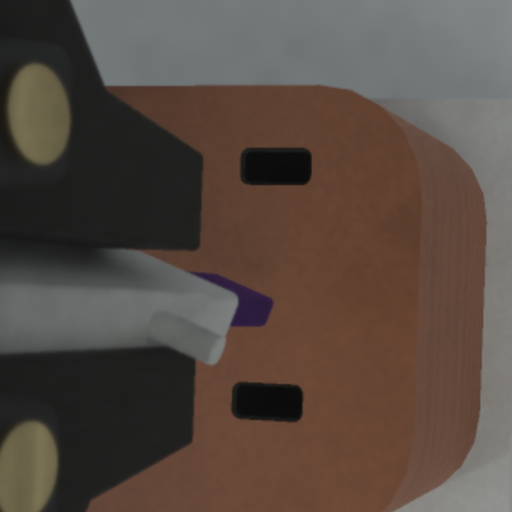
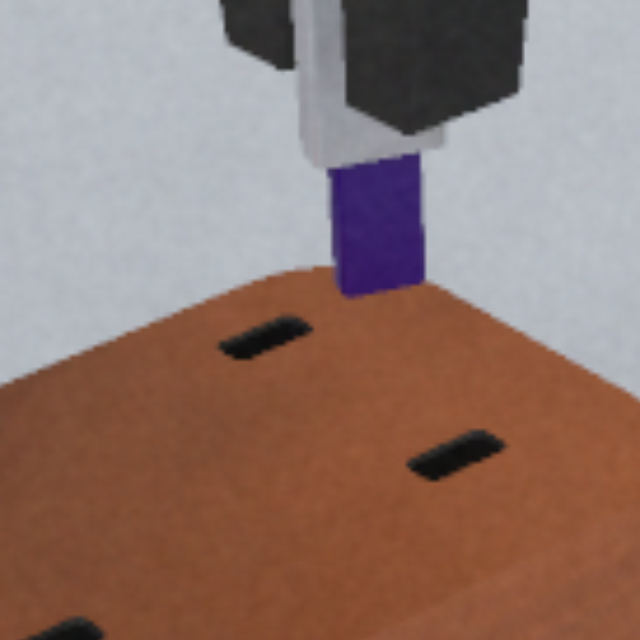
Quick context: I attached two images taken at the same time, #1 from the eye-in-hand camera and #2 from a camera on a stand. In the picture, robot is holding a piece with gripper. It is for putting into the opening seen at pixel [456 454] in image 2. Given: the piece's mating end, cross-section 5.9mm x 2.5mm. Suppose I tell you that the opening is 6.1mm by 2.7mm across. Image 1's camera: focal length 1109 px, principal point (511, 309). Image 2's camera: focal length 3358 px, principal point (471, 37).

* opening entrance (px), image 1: (267, 401)
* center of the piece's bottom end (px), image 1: (239, 300)
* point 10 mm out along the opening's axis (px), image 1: (214, 411)
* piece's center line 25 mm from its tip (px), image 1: (51, 293)
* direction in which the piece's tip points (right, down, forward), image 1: [0.20, 0.01, 0.98]
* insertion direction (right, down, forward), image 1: [0.20, 0.01, 0.98]
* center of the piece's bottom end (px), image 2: (380, 283)
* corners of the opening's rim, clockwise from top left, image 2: (407, 463), (478, 430), (505, 445), (433, 480)
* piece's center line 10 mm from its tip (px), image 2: (373, 149)
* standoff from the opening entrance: 0.009 m
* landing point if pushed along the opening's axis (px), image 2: (385, 396)
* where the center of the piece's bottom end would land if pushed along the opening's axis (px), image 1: (283, 301)
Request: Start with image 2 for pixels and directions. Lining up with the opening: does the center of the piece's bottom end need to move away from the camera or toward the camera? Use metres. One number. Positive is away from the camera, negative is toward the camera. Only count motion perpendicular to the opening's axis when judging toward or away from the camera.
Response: -0.008
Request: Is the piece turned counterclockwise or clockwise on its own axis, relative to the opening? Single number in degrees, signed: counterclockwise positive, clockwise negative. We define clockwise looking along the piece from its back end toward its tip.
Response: -20
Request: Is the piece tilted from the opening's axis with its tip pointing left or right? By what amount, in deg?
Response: 0 degrees
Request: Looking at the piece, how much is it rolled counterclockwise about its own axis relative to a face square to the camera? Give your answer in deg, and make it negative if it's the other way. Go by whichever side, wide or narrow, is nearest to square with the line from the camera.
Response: 17
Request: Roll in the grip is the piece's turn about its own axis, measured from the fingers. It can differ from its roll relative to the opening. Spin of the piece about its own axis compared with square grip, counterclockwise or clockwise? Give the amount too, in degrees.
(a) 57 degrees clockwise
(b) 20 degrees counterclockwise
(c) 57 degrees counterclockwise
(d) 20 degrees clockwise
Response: d
